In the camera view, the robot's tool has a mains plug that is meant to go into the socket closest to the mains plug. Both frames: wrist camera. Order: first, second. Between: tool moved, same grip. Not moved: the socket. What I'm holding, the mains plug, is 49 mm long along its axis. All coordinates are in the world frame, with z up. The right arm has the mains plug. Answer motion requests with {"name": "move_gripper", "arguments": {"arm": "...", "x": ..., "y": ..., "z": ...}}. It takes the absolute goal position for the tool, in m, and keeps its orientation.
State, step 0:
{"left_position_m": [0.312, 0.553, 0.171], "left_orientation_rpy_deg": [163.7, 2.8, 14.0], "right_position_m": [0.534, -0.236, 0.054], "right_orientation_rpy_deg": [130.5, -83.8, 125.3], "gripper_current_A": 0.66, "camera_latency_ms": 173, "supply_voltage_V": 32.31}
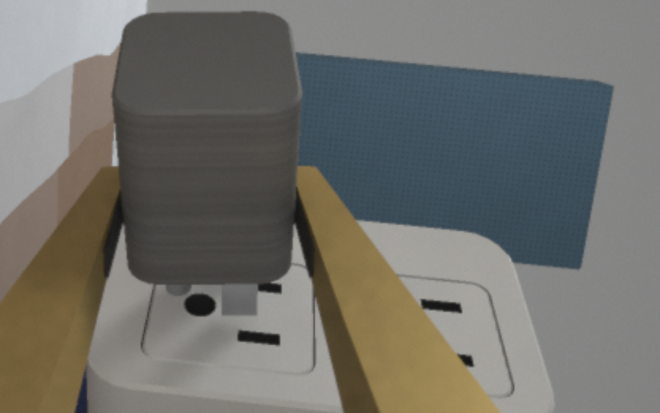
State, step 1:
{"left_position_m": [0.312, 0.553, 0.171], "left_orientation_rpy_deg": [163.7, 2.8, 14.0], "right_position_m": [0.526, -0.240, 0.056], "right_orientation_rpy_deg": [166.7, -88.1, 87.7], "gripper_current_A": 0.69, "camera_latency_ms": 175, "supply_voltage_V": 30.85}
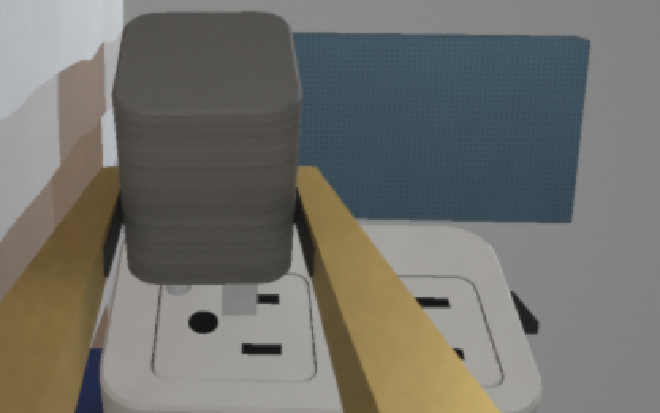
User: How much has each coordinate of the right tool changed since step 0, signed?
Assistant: [-0.008, -0.004, 0.002]
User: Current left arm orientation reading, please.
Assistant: [163.7, 2.8, 14.0]
